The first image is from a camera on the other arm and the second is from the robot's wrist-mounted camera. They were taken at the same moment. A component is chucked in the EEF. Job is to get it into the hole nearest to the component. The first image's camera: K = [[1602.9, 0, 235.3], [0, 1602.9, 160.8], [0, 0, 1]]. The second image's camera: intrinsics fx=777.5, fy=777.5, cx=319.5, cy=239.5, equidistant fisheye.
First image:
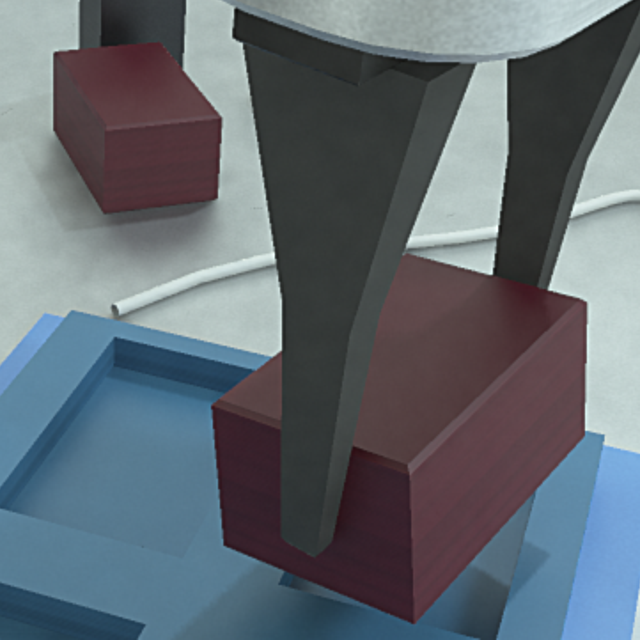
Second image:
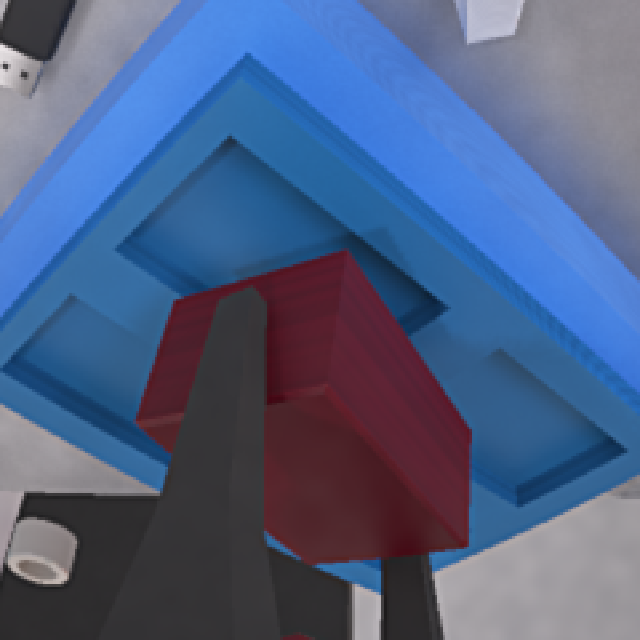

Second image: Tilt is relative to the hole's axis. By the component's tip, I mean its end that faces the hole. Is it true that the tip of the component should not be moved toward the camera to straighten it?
Yes

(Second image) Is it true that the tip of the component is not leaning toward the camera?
No

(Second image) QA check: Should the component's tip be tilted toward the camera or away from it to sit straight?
The tip should be tilted 6° away from the camera.

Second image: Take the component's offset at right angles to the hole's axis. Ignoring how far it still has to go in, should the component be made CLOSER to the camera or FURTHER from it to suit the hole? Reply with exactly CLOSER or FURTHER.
CLOSER

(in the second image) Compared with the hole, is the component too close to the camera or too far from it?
Too far

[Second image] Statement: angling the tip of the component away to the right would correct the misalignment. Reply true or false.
false

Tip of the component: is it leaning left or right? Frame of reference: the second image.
Right.

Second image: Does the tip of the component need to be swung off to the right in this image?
No.

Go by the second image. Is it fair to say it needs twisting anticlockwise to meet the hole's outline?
Yes

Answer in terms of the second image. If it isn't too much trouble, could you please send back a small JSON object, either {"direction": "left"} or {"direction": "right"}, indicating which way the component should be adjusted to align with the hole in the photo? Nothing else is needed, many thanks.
{"direction": "left"}
